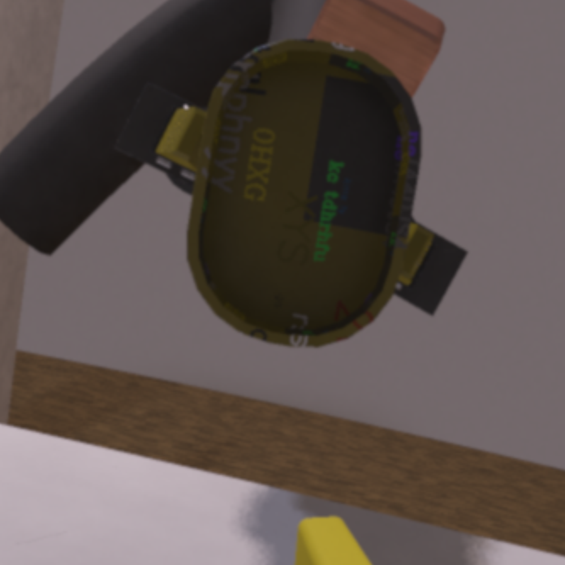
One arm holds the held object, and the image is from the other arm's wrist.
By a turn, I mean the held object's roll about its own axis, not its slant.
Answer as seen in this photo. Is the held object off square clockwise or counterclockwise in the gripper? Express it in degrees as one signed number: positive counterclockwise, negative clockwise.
18.3
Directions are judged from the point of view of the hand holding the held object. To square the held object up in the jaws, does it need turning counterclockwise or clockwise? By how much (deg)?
counterclockwise, 18.3°
